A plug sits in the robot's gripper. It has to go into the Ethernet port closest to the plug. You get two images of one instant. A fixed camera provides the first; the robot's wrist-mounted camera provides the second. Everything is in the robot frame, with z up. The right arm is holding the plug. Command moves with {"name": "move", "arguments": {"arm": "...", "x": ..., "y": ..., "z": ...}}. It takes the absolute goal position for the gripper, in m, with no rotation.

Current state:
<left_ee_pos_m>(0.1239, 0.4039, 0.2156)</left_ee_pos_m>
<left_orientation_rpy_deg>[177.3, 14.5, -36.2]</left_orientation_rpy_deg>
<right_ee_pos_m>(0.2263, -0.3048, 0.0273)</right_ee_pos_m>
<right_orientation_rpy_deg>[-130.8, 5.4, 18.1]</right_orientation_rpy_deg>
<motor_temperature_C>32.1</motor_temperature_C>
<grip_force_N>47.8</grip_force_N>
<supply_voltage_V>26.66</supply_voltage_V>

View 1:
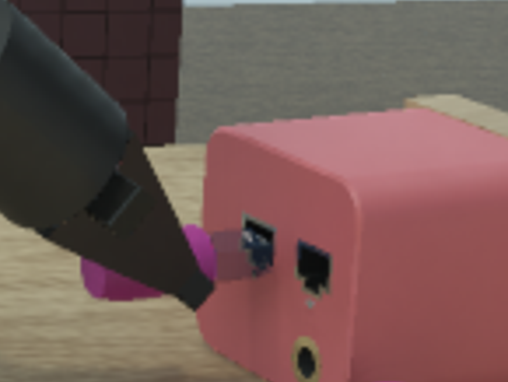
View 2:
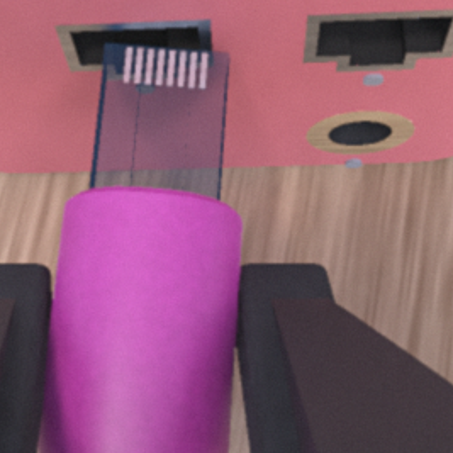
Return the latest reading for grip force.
47.8 N
